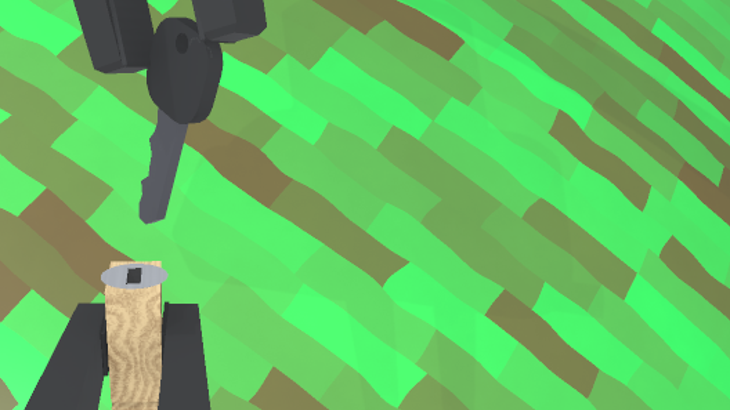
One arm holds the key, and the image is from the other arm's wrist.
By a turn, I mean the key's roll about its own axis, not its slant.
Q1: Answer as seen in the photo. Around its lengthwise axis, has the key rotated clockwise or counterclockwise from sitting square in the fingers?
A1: Clockwise
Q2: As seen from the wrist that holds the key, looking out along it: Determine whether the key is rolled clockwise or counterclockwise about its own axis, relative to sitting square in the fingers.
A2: Clockwise
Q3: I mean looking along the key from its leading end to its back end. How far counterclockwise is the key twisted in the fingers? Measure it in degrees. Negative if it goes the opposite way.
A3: 27
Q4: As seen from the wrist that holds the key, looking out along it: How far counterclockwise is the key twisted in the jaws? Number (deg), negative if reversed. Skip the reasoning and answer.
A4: -27
